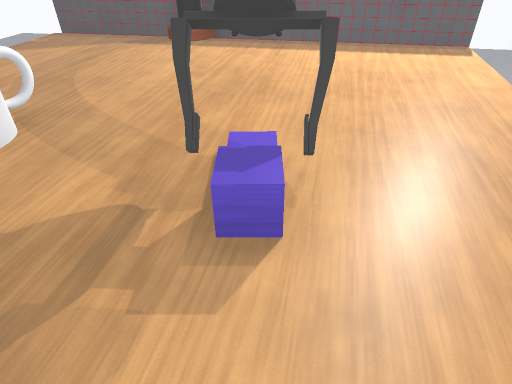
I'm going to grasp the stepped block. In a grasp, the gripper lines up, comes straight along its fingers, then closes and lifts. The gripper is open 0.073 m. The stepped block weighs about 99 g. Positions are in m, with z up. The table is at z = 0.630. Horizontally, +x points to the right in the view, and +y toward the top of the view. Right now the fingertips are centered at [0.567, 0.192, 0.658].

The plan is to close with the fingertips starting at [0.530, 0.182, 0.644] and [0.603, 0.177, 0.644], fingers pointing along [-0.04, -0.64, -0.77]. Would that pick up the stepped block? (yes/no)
yes
